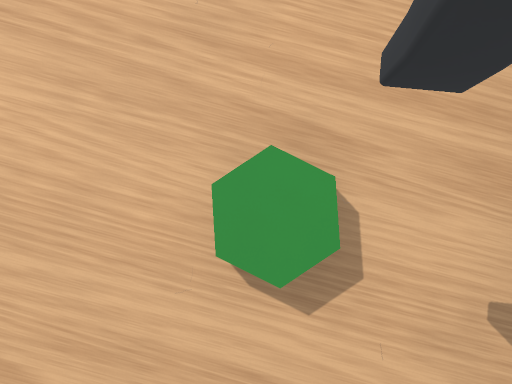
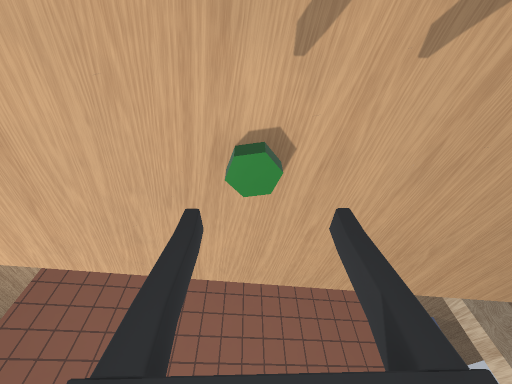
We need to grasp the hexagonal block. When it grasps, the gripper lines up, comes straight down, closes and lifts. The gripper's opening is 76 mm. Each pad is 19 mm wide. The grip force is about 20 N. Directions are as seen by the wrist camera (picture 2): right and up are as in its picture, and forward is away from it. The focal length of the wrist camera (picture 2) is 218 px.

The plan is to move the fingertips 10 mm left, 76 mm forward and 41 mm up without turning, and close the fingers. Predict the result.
It's held firmly, and lifts cleanly.
